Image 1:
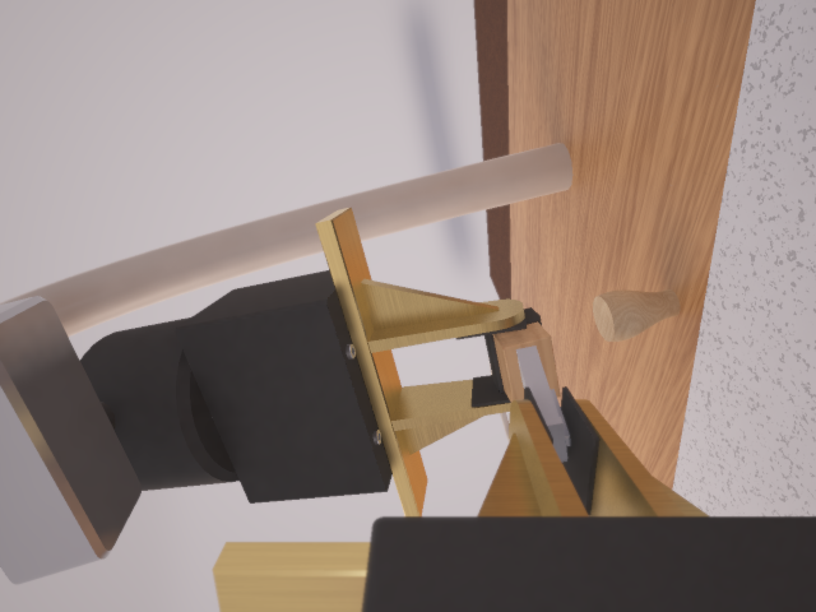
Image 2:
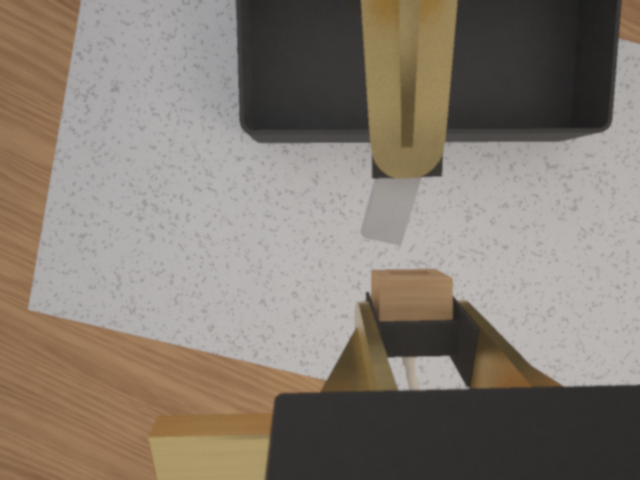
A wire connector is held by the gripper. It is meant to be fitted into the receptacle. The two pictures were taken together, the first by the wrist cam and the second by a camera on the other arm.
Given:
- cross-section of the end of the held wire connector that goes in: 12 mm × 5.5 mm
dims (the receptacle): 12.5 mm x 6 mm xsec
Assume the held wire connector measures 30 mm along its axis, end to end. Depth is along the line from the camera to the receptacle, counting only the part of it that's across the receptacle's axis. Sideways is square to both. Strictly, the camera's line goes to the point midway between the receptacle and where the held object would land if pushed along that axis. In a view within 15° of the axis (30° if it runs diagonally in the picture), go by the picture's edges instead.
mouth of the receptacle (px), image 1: (532, 373)
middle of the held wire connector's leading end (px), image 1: (528, 362)
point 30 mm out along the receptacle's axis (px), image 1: (570, 425)
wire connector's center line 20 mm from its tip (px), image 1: (543, 414)
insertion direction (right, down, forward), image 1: [-0.07, -0.31, 0.95]
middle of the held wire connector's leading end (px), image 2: (380, 239)
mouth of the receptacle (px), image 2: (409, 273)
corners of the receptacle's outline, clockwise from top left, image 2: (387, 271), (426, 270), (432, 274), (391, 275)
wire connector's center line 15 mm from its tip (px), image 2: (393, 191)
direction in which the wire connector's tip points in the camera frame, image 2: [-0.23, 0.94, 0.24]
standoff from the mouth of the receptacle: 11 mm
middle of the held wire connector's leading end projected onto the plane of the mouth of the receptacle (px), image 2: (379, 275)
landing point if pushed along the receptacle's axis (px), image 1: (517, 347)

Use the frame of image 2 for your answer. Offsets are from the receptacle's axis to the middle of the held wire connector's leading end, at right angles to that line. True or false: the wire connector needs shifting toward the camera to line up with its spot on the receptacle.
False

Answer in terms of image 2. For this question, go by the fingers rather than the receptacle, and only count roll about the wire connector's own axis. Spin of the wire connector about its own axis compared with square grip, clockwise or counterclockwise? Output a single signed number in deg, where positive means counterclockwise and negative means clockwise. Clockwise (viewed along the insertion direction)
14

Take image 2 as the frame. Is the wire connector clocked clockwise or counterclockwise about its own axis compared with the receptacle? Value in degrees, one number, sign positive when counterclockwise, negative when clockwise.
2

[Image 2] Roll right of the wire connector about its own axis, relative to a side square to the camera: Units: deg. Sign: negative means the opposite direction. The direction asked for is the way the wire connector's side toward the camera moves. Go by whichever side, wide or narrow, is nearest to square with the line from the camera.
15

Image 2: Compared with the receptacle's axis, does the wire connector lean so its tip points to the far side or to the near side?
far side

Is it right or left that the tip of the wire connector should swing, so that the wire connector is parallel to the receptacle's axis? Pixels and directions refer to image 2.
right

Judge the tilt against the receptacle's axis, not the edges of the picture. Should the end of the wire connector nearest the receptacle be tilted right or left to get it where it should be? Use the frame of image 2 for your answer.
right
